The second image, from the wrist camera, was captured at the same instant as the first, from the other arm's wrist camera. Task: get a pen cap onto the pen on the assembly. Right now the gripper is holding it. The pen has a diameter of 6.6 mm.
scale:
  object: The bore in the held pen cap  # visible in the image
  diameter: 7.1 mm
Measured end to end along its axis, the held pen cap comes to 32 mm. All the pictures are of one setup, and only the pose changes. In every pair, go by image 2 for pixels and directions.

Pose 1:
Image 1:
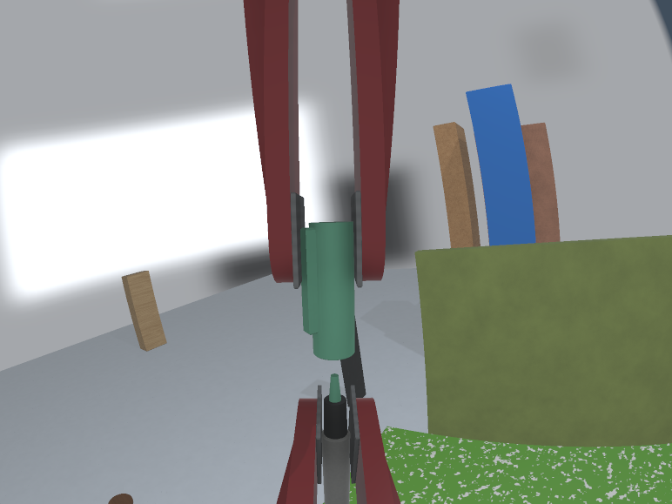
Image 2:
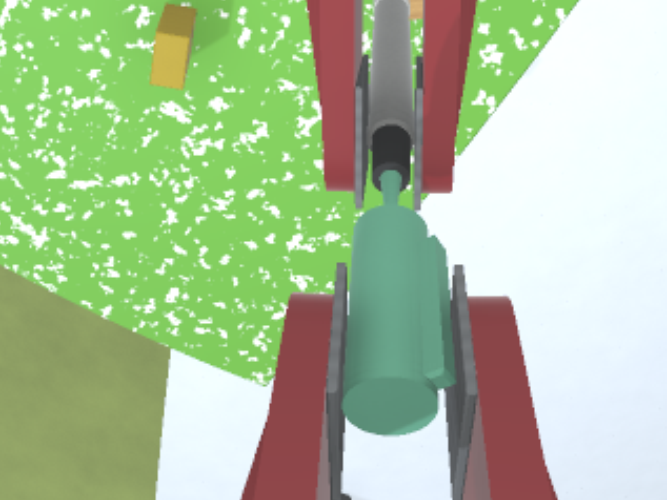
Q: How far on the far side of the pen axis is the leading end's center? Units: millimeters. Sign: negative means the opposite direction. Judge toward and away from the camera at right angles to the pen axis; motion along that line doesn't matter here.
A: 0.0
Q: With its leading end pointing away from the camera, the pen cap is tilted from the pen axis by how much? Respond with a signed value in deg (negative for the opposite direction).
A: 0
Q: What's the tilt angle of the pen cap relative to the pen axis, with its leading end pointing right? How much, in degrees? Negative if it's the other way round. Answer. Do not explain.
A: 0
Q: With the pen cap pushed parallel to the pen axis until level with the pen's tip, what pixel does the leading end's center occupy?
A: (390, 206)

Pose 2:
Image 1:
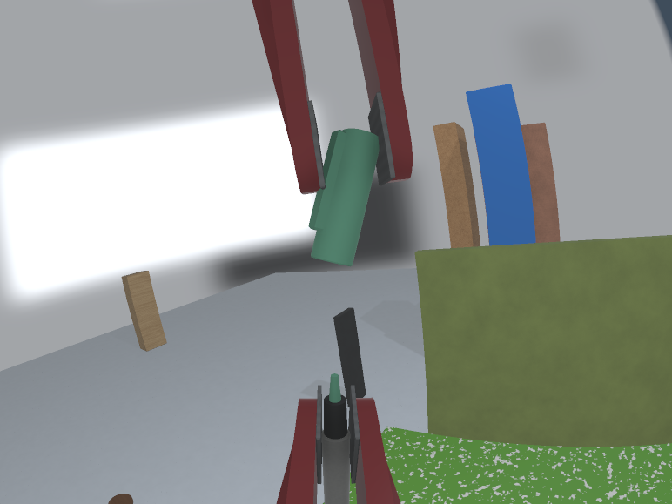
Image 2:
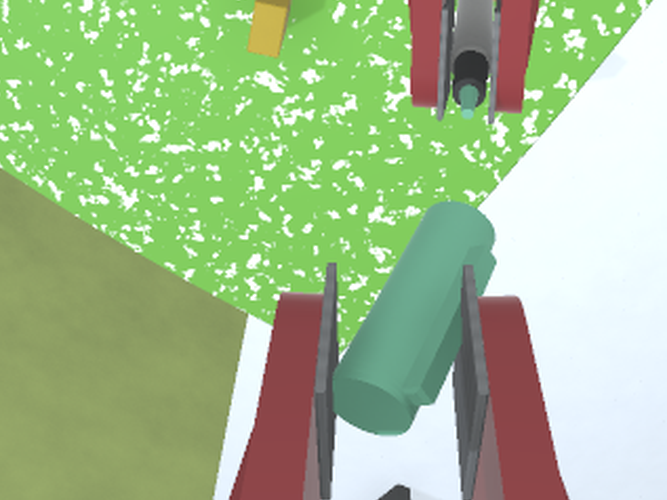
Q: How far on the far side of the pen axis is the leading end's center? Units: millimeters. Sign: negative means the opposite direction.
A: 2.1
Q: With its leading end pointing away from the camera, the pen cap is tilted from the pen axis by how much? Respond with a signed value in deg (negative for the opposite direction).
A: -6
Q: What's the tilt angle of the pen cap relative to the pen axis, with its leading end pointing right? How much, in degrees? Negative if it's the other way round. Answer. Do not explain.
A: 15
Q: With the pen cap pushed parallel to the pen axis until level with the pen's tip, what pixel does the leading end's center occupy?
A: (468, 125)

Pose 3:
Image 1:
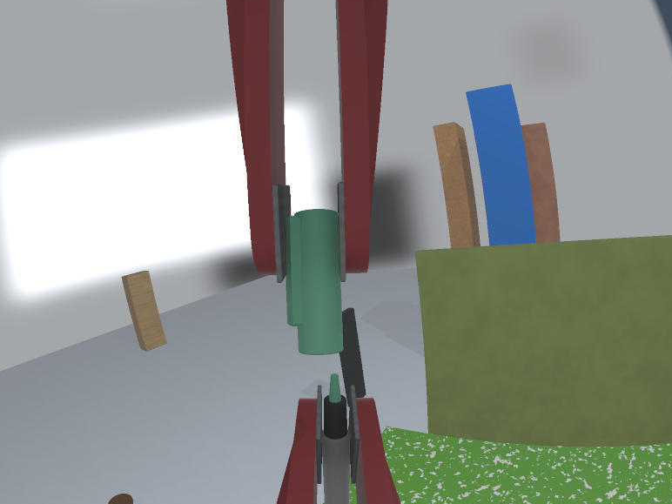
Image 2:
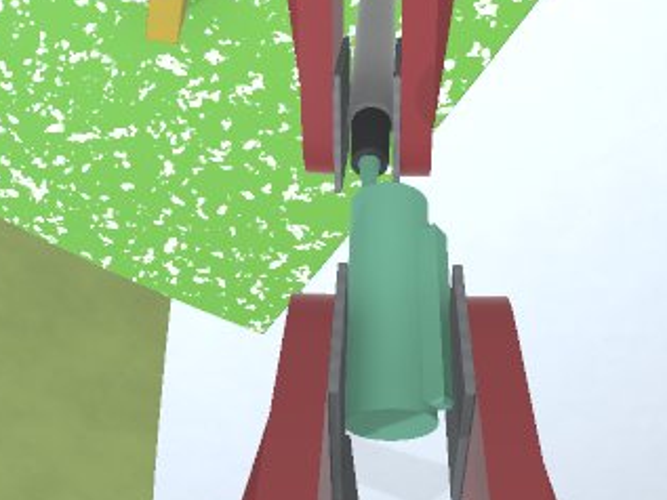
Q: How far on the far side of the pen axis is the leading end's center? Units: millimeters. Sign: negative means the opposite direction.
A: -5.7
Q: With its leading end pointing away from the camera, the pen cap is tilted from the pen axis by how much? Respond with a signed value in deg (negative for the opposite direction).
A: -13
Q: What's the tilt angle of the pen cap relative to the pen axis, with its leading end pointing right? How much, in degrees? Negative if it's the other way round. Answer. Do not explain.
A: -1
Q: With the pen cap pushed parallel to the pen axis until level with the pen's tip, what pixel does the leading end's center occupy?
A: (389, 163)

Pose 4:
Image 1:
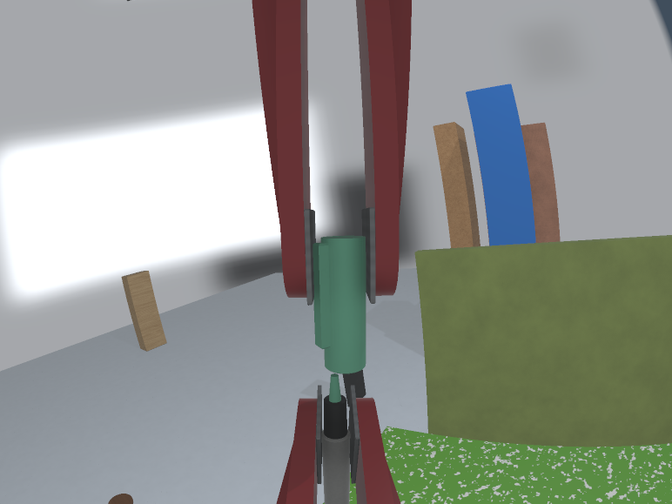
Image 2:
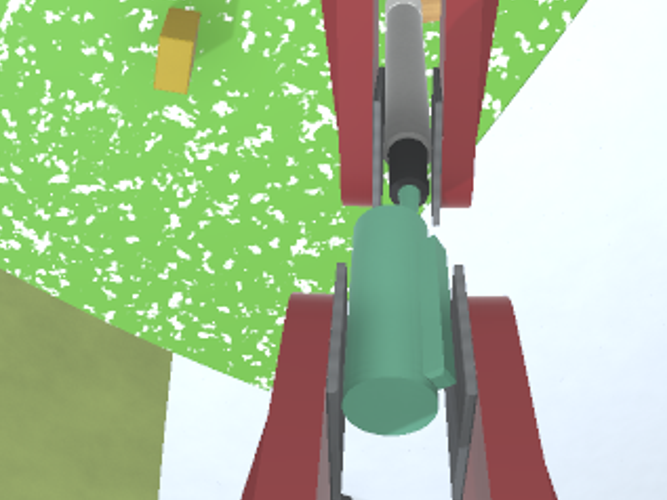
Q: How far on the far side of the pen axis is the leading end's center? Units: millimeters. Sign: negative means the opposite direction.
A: -0.5
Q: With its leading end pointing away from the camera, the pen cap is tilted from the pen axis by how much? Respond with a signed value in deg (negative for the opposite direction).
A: 0
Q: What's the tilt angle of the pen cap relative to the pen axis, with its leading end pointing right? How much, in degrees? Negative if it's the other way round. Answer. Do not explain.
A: 0
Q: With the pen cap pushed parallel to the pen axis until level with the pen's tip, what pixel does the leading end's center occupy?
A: (390, 220)

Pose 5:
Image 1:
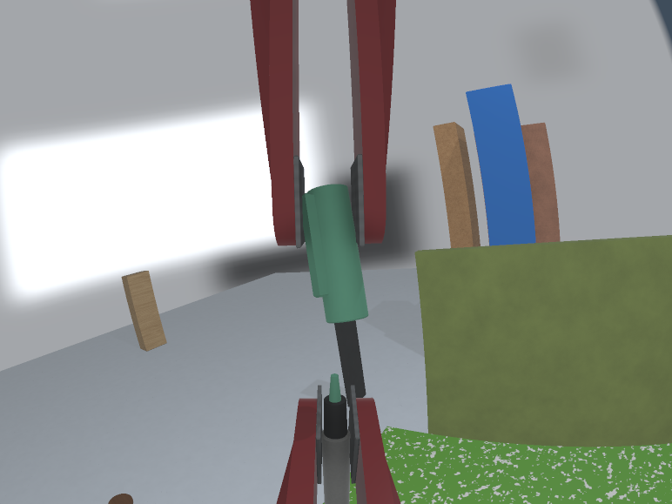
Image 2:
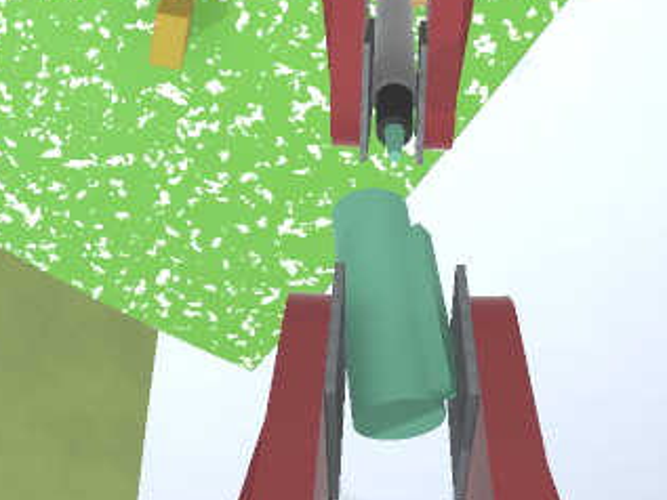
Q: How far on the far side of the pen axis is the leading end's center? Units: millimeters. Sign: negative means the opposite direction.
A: -0.5
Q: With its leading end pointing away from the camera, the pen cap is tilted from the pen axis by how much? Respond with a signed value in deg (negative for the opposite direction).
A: -12
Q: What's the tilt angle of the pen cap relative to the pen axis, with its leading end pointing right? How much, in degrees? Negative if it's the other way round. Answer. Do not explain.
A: -7
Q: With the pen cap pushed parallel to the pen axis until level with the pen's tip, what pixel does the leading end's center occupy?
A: (372, 153)
